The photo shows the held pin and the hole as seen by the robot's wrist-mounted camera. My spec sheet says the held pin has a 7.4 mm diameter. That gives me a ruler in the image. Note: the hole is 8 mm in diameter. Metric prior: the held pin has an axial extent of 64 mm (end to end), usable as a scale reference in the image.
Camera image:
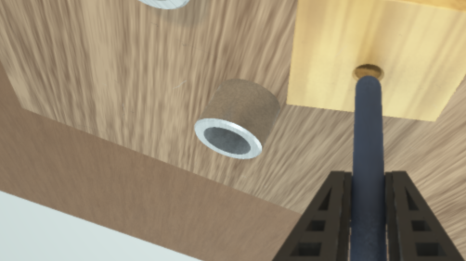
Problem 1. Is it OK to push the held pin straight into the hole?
Yes. It's lined up and straight, so slide it straight in.

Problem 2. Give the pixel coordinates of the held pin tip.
(368,78)

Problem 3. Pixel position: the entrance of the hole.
(368,74)

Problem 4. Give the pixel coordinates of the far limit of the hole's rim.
(368,82)

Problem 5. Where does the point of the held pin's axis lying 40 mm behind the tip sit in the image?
(368,235)

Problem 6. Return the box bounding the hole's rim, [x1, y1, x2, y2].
[354, 65, 381, 82]

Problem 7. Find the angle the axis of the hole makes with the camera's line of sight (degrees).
52.1°

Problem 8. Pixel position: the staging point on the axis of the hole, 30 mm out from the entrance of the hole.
(368,179)

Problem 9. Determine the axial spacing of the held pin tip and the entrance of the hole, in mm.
1.4 mm

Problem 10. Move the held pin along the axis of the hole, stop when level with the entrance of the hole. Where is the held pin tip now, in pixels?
(368,74)

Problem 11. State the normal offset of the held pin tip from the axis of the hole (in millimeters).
0.1 mm
